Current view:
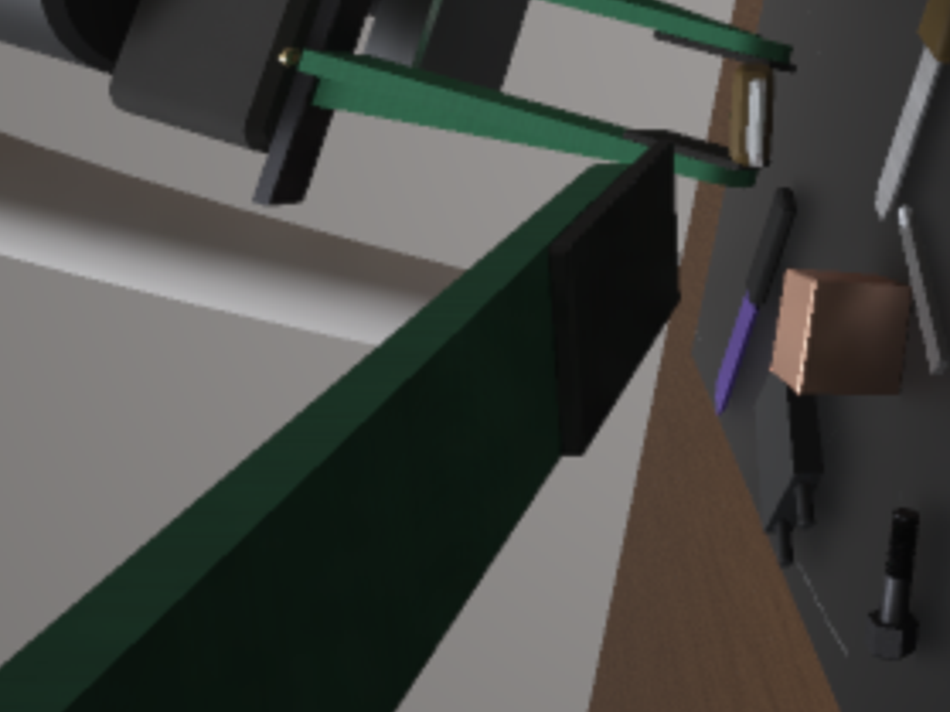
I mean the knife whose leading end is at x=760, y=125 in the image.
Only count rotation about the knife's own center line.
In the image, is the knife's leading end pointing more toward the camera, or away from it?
toward

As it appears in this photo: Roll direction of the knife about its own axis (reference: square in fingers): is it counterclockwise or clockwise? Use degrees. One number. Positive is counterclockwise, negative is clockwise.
12.7

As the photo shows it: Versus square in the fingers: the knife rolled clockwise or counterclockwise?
counterclockwise
